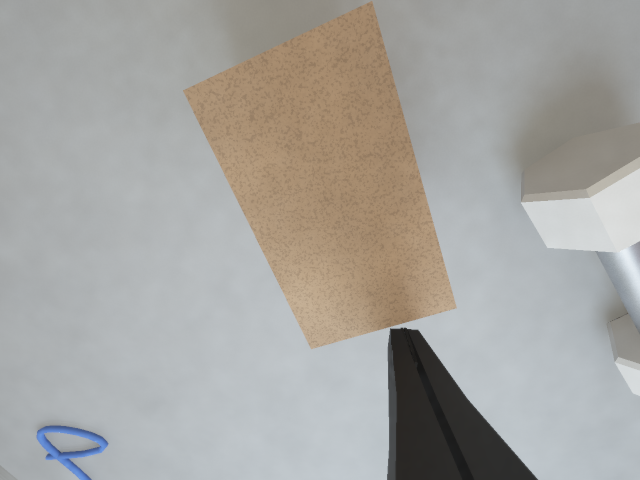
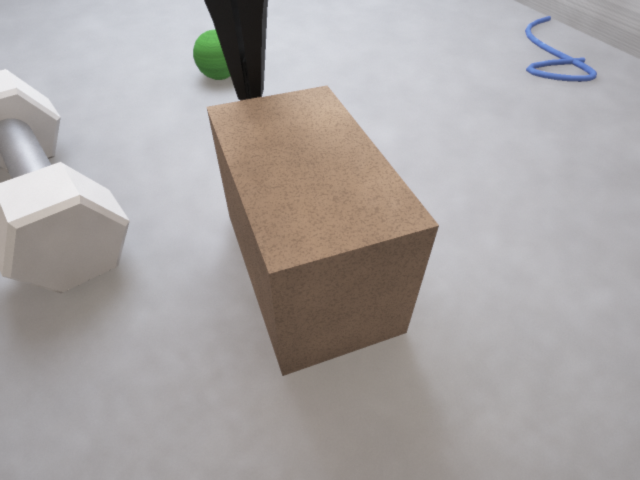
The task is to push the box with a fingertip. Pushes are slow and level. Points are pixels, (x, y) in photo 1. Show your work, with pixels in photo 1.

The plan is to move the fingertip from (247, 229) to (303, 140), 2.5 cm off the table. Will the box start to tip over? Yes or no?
Center of mass: (335, 188)
The push is 2.5 cm up, and the edge of the base is 4.1 cm past the center of mass.
Tipping takes table friction over about 1.6, and most tables have less.
Answer: No
